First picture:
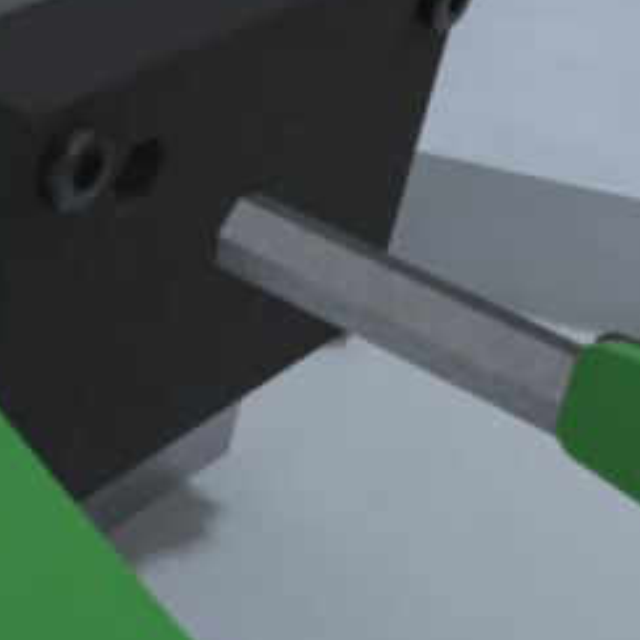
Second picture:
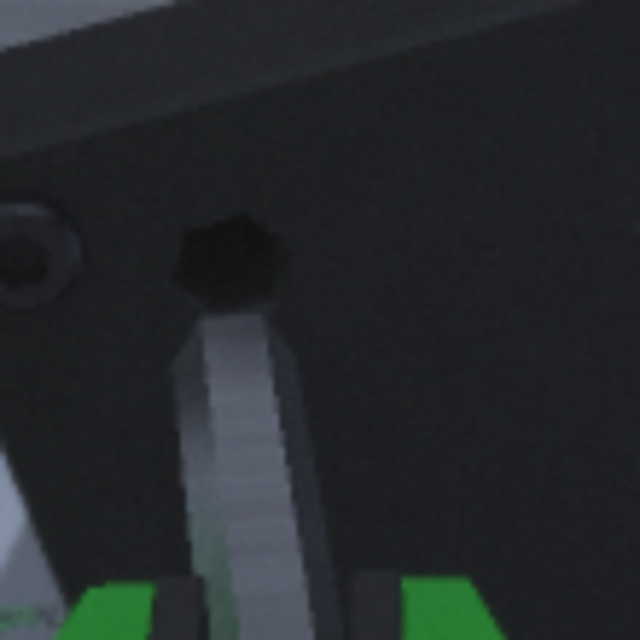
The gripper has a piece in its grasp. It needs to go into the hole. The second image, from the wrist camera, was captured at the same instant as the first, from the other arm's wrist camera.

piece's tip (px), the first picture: (233,226)
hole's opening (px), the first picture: (140,175)
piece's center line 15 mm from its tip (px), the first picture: (438,326)
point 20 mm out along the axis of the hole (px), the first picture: (387,305)
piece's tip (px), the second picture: (232,356)
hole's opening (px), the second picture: (231,268)
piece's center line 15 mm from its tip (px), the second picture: (258,537)
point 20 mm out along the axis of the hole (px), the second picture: (235,497)
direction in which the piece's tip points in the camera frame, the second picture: [-0.07, -0.47, 0.88]
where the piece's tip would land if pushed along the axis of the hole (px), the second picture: (231,270)
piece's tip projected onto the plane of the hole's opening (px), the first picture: (139,177)

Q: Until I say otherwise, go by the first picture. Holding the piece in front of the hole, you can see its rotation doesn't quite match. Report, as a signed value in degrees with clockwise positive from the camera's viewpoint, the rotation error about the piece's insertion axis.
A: +14 degrees

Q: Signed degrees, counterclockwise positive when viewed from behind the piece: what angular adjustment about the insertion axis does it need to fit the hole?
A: +14

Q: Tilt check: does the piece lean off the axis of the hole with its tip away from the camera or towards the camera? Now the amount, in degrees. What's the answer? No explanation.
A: 4° towards

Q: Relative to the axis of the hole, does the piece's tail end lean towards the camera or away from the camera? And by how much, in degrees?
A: 4° away

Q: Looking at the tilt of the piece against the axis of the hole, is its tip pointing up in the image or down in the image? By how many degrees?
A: 2° down

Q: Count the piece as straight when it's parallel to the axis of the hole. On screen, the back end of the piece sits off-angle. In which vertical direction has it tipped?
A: Up
